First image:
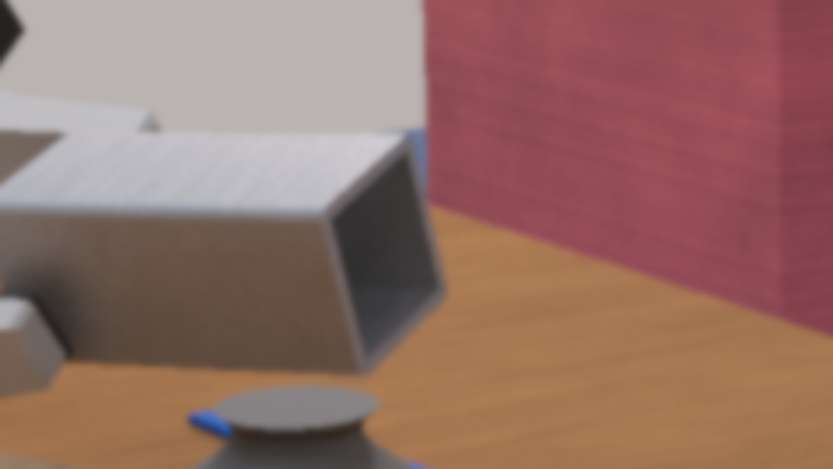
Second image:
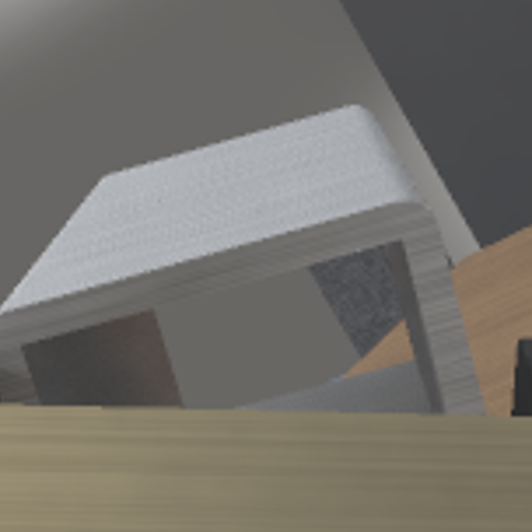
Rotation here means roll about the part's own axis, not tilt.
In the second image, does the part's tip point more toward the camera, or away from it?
Away
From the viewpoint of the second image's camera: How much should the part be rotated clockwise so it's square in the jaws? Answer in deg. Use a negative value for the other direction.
17.1
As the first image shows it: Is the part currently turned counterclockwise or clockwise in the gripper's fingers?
Clockwise
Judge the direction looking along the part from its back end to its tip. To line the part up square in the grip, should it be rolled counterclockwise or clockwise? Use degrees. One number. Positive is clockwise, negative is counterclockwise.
17.1
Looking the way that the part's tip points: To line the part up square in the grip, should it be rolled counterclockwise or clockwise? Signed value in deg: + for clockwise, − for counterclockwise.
17.1
